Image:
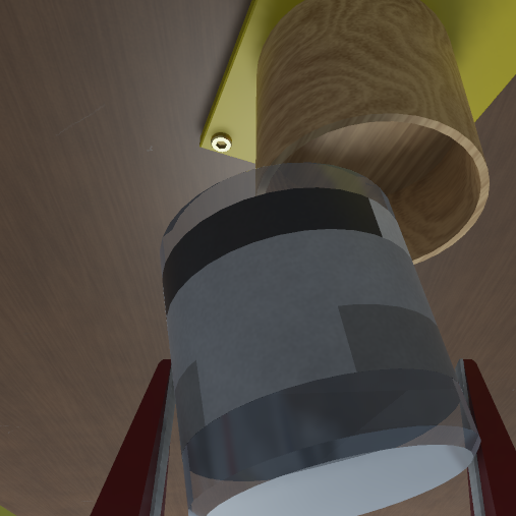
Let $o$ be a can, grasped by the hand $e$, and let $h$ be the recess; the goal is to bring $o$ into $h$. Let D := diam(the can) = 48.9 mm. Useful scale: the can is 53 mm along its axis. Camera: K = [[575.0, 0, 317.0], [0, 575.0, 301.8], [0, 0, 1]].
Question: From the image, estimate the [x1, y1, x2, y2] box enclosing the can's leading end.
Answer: [169, 163, 380, 300]
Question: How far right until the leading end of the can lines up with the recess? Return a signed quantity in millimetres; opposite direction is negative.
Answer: 21.3
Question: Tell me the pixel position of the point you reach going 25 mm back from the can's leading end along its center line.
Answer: [304, 345]
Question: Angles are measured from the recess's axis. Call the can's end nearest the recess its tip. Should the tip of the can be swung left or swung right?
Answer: It should be swung right.
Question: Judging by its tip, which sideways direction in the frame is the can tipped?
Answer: Left
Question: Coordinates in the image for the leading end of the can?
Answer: [278, 241]
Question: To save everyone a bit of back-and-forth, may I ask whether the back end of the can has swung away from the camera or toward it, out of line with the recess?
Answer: Away
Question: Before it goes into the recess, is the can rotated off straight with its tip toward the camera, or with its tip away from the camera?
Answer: It's rotated with its tip toward the camera.
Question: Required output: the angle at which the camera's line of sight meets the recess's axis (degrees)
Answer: 49
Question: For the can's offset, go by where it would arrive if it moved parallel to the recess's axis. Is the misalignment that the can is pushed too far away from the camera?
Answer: No
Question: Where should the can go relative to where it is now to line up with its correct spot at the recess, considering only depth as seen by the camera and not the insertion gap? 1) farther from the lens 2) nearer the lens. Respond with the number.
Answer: 1
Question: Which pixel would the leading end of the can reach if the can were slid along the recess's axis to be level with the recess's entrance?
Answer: [277, 186]
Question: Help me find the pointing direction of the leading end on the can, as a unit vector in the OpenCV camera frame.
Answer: [-0.23, -0.84, 0.50]
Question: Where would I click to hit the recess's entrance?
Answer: [371, 207]
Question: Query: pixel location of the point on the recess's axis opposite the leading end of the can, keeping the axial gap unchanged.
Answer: [378, 260]
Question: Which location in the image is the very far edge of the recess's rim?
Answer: [370, 269]
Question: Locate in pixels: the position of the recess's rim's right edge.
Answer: [479, 198]
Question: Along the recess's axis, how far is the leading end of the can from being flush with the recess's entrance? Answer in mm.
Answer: 15.7 mm
